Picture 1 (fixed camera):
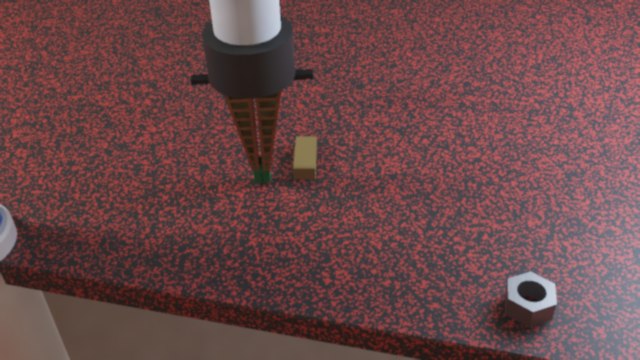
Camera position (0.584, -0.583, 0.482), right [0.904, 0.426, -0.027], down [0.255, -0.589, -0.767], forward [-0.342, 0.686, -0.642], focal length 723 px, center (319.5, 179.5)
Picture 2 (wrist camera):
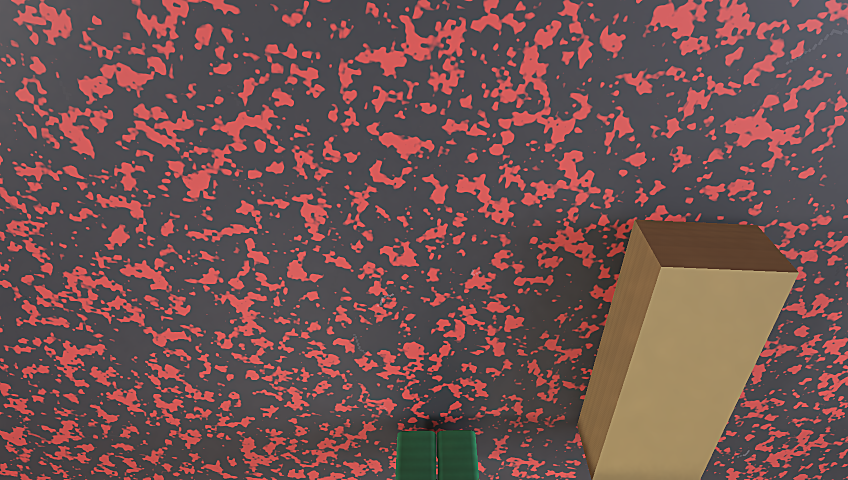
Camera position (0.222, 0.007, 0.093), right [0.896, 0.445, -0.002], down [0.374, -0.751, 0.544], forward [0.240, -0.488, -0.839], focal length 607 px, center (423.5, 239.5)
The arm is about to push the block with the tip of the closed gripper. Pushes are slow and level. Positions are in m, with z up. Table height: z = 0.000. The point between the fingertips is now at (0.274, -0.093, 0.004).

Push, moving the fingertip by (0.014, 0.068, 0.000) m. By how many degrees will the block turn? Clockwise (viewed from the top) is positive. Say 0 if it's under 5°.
22
